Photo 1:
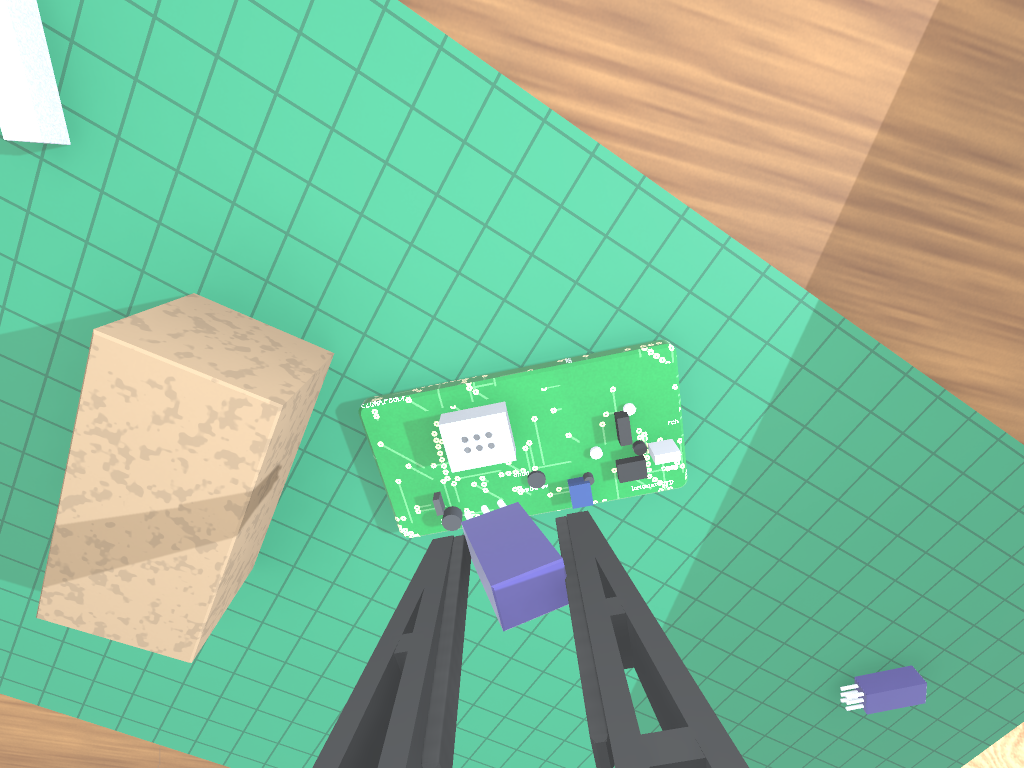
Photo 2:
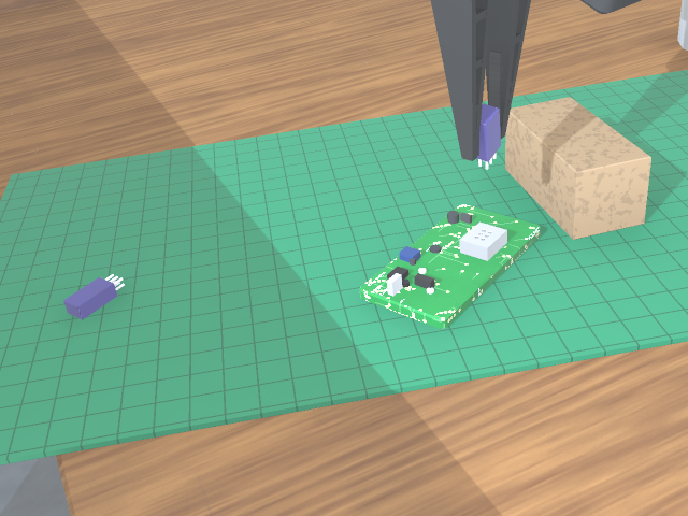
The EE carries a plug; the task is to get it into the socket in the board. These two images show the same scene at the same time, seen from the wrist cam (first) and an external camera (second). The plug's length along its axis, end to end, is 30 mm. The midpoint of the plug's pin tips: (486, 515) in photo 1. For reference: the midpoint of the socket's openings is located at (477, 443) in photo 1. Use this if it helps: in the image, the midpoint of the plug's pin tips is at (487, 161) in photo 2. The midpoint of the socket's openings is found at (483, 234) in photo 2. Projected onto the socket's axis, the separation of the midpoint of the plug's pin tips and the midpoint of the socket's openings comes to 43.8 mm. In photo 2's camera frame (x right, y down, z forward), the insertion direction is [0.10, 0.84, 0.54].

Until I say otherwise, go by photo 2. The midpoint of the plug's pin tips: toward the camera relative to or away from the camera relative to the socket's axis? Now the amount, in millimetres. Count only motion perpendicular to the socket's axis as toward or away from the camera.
6.9 mm toward
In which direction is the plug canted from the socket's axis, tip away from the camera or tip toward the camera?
away
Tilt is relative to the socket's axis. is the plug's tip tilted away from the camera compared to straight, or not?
yes
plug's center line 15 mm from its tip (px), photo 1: (506, 549)
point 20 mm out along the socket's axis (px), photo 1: (474, 480)
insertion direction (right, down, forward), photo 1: [-0.03, -0.38, 0.93]
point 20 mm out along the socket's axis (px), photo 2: (483, 199)
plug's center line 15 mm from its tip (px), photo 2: (486, 138)
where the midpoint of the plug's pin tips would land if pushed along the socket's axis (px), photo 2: (488, 242)
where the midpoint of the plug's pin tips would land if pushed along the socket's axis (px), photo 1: (490, 423)
